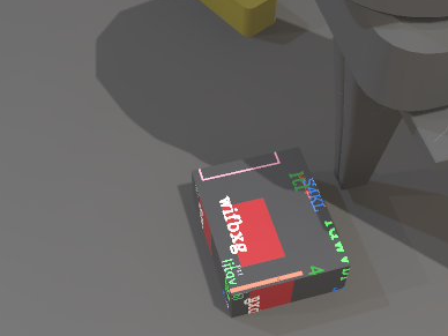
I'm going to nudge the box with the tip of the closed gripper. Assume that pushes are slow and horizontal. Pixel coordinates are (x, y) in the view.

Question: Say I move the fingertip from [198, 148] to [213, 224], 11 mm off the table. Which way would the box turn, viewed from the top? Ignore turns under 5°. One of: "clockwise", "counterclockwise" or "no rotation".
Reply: counterclockwise
